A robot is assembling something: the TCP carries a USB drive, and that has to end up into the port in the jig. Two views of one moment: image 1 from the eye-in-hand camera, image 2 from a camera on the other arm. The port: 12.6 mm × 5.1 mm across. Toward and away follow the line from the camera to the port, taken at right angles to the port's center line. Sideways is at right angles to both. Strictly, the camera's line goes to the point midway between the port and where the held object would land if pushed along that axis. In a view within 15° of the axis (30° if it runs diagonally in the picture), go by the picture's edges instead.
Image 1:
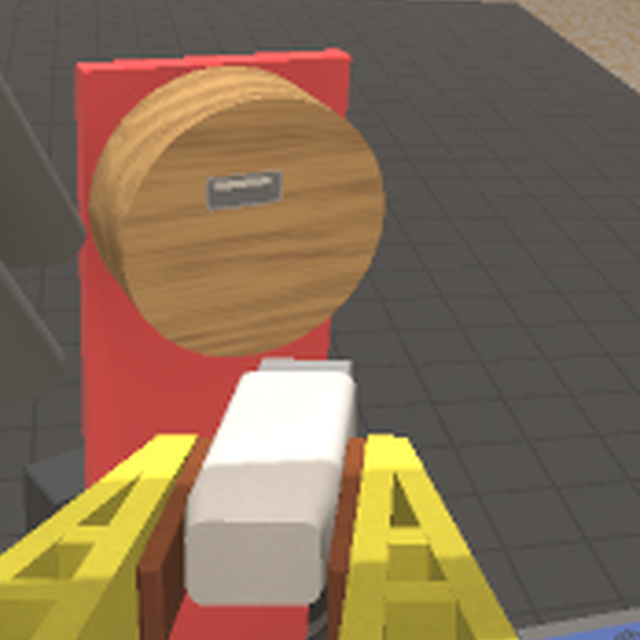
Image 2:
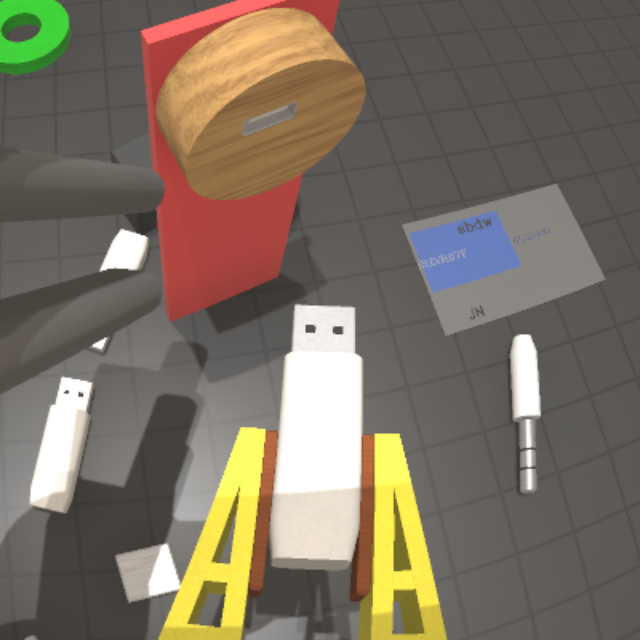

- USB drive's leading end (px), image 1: [306, 374]
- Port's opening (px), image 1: [244, 190]
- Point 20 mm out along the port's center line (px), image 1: [298, 239]
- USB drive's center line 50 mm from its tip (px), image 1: [254, 558]
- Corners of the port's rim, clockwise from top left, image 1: [208, 179], [281, 171], [279, 200], [207, 209]
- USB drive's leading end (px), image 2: [324, 311]
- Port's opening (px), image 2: [269, 118]
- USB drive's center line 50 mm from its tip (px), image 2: [311, 558]
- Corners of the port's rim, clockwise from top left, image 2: [244, 121], [296, 102], [293, 116], [243, 135]
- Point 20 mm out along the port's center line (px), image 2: [315, 189]
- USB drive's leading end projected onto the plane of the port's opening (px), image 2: [233, 157]
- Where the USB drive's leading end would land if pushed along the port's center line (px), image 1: [194, 251]

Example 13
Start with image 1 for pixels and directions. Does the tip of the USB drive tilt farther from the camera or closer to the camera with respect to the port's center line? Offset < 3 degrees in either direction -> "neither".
Farther

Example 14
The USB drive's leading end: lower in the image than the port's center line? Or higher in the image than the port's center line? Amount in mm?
Lower, 12.7 mm

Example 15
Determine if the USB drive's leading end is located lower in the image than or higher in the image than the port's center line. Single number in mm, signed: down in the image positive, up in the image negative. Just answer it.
12.7

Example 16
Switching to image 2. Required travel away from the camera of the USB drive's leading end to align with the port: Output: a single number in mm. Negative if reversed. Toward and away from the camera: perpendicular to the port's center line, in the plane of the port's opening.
-6.0

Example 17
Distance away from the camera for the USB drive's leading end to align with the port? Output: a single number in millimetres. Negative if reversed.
-6.0
